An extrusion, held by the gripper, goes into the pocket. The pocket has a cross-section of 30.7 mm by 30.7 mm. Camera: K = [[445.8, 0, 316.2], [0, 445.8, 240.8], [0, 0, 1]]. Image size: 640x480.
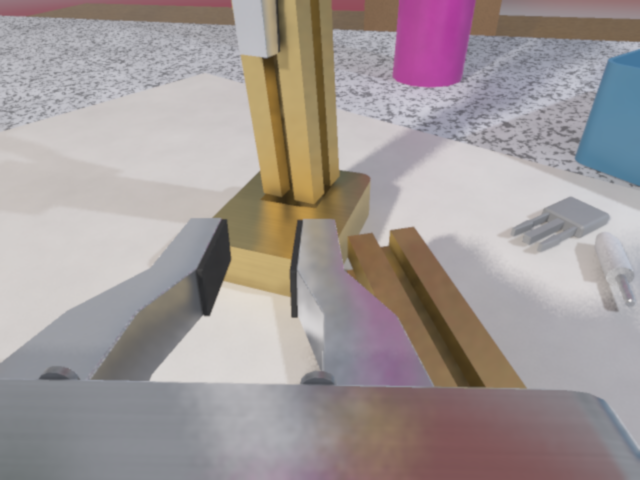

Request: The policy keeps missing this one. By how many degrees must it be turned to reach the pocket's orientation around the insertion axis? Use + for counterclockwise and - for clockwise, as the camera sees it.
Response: 7°
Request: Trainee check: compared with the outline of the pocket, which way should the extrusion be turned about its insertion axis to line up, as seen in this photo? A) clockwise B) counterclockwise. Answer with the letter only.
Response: B
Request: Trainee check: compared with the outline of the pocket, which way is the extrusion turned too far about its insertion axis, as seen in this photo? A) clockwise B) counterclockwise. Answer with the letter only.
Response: A
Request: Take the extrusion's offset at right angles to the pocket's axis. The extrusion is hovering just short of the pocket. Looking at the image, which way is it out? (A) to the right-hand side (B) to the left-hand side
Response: A
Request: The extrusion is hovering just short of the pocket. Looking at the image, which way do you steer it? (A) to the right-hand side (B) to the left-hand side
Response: B
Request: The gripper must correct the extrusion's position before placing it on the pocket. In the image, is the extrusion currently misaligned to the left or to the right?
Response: To the right
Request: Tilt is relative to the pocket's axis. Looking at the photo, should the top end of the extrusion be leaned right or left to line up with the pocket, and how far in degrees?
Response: Right, 3°
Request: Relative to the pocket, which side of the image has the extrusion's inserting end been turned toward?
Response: Right
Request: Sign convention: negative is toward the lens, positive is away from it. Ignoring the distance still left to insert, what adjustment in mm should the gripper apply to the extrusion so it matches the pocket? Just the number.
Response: -3
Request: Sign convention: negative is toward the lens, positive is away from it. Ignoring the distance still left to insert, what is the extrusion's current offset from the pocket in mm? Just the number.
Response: 3
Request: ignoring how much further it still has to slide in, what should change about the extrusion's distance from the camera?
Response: make it closer
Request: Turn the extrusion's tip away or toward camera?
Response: toward
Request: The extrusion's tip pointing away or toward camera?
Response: away
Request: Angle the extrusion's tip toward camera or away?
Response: toward
